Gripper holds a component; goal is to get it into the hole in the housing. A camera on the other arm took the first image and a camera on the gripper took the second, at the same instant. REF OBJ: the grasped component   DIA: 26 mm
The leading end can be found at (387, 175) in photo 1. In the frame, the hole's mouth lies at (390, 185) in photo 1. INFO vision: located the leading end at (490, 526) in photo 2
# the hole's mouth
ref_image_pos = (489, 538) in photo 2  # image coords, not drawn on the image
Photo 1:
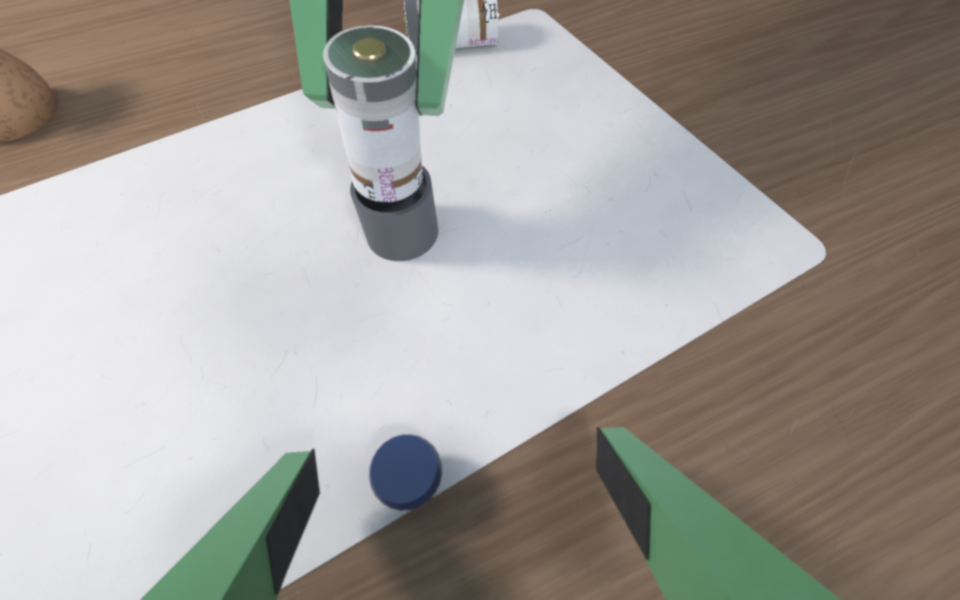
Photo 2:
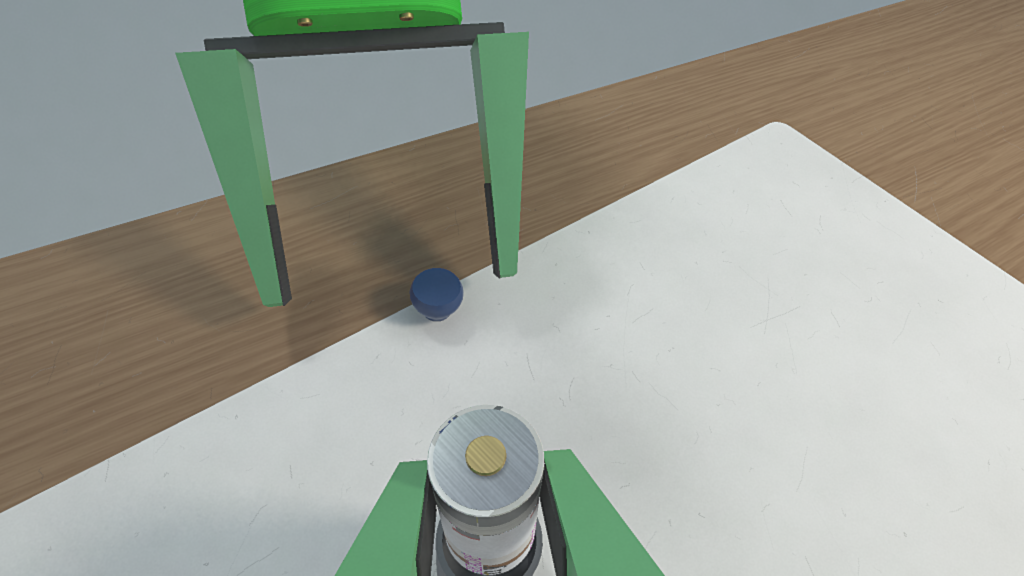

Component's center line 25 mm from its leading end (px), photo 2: (488, 496)
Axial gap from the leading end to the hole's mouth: 7 mm
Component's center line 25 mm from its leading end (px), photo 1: (379, 121)
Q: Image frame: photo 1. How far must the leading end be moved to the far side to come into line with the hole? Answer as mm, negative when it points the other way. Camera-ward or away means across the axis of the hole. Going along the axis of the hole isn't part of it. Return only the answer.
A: 2
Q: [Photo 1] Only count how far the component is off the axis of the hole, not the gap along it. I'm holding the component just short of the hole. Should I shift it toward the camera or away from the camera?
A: I should shift it away from the camera.
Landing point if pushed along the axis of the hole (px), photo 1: (390, 188)
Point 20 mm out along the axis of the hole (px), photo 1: (380, 144)
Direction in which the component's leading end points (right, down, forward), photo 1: [-0.06, 0.50, 0.87]
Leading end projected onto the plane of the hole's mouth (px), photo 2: (488, 532)
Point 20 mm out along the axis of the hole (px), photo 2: (494, 518)
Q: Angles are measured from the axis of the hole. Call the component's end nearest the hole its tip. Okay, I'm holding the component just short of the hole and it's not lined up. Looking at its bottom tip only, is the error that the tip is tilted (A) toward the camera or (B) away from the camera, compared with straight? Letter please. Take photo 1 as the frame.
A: B
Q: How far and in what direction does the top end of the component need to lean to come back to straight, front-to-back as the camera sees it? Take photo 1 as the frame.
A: 3° away from the camera
